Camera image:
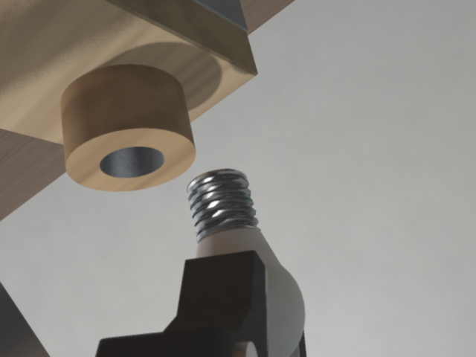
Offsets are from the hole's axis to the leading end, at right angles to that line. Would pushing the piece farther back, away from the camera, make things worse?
No
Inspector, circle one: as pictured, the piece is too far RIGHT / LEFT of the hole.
Right
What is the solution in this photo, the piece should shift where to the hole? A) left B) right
A
